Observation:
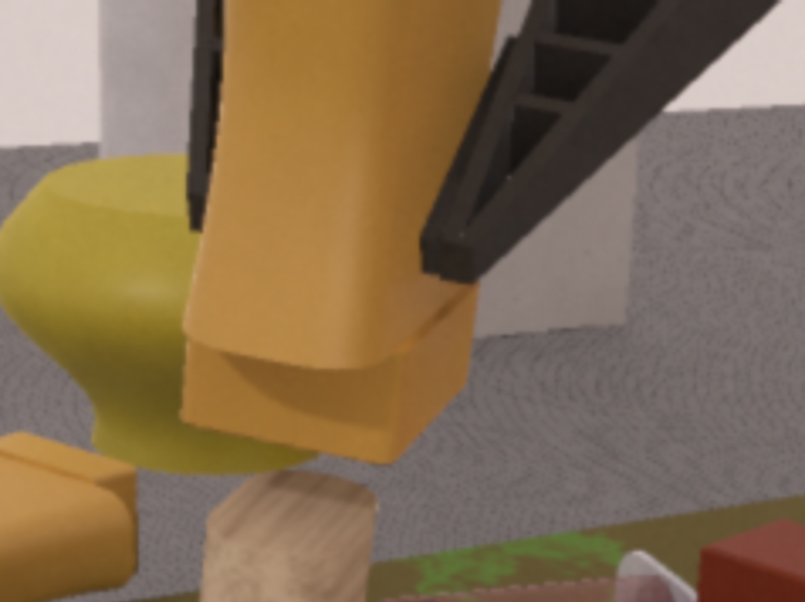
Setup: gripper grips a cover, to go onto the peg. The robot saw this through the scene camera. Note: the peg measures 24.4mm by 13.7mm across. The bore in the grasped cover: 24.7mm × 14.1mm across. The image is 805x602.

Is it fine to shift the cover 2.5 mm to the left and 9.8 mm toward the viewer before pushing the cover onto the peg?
Yes. It's already straight, so go ahead.

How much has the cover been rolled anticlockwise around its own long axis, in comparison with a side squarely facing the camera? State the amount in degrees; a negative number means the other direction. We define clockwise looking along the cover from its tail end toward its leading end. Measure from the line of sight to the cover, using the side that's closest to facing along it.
-15
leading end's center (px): (330, 402)
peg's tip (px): (294, 509)
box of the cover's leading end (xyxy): [176, 344, 469, 468]
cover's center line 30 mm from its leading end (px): (363, 100)
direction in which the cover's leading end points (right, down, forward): [-0.13, 0.88, 0.46]
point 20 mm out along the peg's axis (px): (315, 312)
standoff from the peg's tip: 8.3 mm
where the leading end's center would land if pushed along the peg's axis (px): (322, 479)
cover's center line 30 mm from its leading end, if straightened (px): (363, 100)
